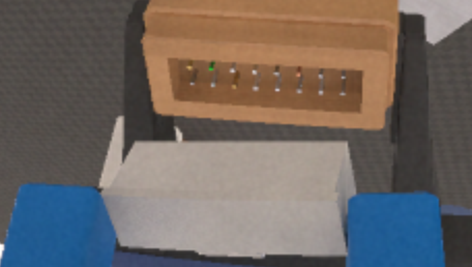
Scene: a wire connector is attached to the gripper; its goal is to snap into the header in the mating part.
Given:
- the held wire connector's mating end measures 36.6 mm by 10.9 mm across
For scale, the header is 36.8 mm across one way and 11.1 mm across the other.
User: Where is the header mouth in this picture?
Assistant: (264, 86)
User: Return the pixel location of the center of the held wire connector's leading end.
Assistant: (244, 166)
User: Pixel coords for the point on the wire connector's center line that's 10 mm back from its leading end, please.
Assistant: (228, 207)
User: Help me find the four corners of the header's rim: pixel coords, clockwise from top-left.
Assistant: (167, 57), (363, 70), (361, 113), (173, 100)
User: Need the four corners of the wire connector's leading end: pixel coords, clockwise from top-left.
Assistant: (136, 140), (347, 140), (356, 191), (153, 188)
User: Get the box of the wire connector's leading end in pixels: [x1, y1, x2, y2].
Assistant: [136, 140, 356, 191]
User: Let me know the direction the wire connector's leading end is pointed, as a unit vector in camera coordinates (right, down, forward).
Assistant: [0.17, -0.44, 0.88]
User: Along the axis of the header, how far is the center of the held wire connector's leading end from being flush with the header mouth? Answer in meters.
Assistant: 0.0232 m
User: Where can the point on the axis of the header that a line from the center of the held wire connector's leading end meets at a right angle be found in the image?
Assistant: (245, 178)
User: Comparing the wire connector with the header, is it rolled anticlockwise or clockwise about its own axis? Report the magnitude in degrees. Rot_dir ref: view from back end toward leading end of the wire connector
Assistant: anticlockwise, 10°
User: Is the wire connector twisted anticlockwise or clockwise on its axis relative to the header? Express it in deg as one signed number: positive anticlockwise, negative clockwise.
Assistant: +10
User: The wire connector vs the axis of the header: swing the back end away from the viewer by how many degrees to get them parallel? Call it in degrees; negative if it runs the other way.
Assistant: +6
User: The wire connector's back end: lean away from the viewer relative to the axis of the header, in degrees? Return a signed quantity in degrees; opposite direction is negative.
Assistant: -6
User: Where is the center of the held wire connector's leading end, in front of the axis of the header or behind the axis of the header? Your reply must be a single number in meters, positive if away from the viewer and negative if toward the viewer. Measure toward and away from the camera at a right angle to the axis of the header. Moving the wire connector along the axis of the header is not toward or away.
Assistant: -0.0030
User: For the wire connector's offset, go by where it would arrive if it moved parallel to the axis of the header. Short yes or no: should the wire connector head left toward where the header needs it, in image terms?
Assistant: No
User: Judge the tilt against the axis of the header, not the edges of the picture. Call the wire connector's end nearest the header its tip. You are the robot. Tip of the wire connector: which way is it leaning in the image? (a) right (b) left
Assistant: a
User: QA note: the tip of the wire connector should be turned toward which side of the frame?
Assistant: Left
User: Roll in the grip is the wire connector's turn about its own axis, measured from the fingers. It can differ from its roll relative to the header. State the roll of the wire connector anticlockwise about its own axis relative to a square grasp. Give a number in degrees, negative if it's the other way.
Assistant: +9
